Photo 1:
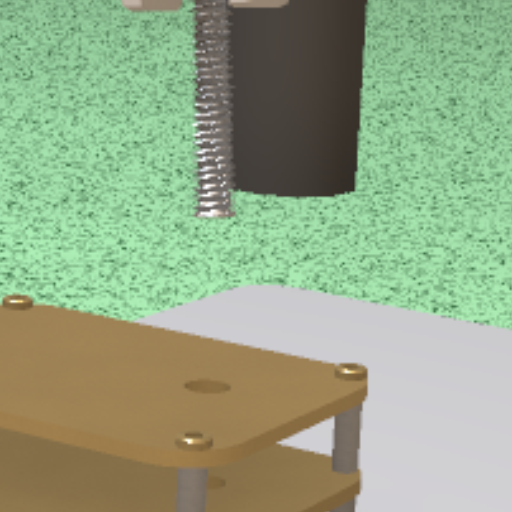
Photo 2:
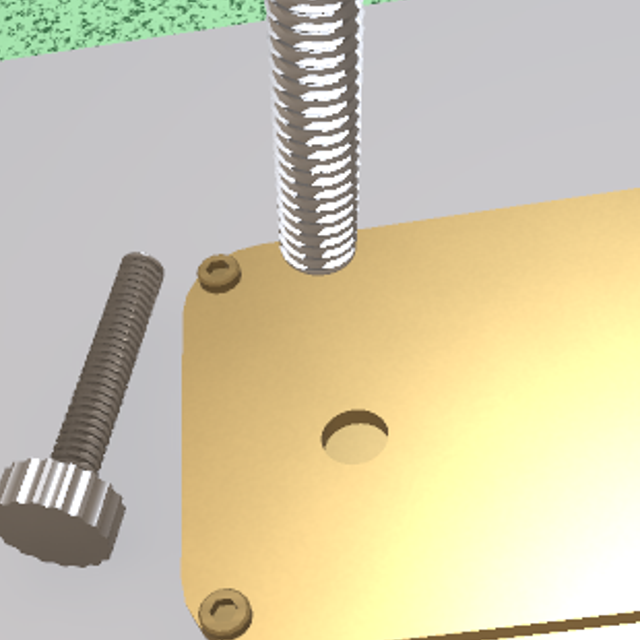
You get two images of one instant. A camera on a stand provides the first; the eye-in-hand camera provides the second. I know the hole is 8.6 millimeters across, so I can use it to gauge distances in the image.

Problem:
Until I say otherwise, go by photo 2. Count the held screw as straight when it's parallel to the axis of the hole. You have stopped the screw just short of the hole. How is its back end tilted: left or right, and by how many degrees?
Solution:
Right, 7°
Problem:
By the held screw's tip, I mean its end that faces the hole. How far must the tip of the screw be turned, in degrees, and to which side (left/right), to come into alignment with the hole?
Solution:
7 degrees, right
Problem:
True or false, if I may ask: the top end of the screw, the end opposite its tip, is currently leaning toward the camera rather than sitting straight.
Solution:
True
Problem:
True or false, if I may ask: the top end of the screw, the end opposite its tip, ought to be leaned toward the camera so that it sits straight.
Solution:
False
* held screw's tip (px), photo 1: x=214, y=216
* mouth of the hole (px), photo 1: x=207, y=386
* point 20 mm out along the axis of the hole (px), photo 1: x=212, y=280
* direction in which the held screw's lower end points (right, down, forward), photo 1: [0.02, 0.99, 0.12]
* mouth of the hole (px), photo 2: x=354, y=436
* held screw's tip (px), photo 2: x=318, y=247
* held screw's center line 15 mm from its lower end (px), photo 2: x=316, y=131
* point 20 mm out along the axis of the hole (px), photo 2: x=333, y=329
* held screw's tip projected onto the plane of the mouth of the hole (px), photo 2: x=354, y=435
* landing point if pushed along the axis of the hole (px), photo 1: x=206, y=386
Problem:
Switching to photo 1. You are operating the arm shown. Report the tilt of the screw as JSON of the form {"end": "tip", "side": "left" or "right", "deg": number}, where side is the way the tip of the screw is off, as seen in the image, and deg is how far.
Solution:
{"end": "tip", "side": "right", "deg": 4}
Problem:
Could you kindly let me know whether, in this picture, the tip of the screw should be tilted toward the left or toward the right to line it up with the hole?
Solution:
The tip should be tilted toward the left.
